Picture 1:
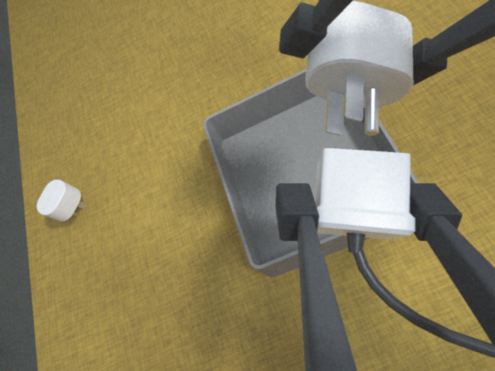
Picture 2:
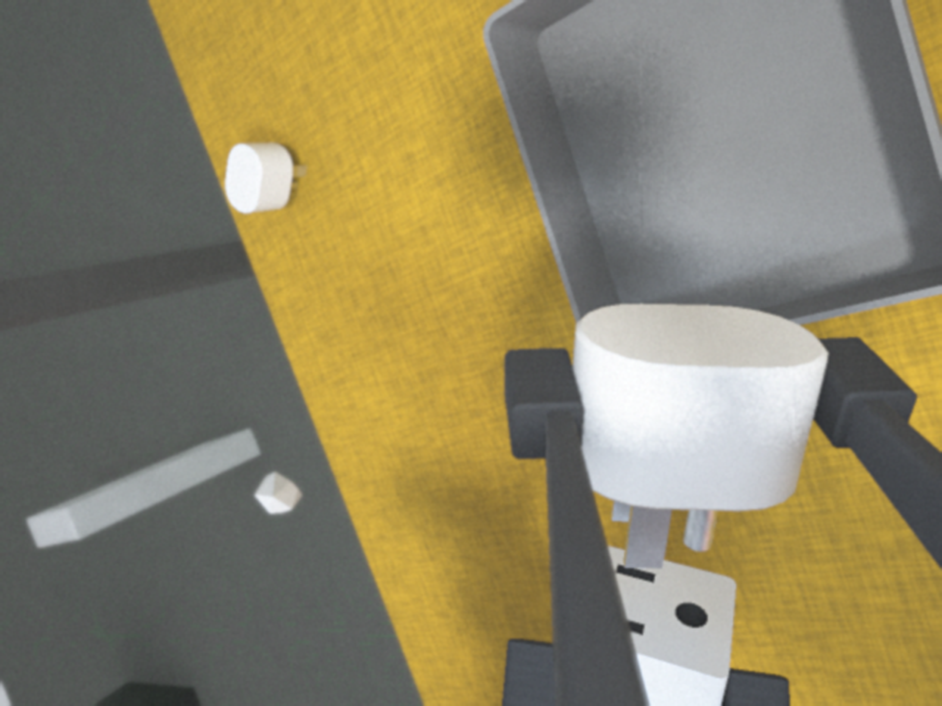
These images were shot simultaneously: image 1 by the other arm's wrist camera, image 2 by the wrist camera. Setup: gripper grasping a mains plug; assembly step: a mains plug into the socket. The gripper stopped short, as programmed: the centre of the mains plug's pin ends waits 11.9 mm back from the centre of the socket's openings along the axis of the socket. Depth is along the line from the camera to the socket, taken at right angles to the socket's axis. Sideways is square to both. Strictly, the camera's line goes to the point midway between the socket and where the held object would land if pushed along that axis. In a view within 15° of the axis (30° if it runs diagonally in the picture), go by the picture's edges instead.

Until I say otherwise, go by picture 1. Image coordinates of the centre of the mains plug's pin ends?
(356, 130)

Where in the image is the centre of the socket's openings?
(359, 160)

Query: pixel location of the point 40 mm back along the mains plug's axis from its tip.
(359, 32)

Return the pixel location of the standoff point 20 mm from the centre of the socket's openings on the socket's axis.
(362, 104)

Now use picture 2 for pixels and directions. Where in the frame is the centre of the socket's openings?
(657, 605)

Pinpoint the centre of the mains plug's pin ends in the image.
(663, 543)

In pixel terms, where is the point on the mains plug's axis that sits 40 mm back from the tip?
(696, 336)

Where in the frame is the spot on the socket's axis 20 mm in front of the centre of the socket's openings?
(671, 522)

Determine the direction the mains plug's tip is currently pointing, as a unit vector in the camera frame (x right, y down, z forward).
[-0.01, 0.92, 0.40]

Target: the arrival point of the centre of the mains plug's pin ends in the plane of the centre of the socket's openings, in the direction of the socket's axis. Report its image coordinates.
(656, 590)

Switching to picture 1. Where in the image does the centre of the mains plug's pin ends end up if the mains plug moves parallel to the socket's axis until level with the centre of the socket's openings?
(355, 163)

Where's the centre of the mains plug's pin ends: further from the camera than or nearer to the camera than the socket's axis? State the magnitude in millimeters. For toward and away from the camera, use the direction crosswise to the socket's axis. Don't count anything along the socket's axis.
further, 3.2 mm

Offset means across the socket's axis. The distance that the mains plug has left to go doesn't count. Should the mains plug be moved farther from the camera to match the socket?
No

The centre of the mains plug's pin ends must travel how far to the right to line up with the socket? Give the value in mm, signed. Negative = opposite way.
+1.4

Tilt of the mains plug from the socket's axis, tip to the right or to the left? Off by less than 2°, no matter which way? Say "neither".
neither

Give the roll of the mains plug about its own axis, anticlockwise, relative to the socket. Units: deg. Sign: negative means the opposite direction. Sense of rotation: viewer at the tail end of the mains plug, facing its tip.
+20

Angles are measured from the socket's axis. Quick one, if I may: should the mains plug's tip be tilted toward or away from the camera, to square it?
Away

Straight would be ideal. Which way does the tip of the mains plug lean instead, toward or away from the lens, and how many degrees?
Toward the lens, 5°
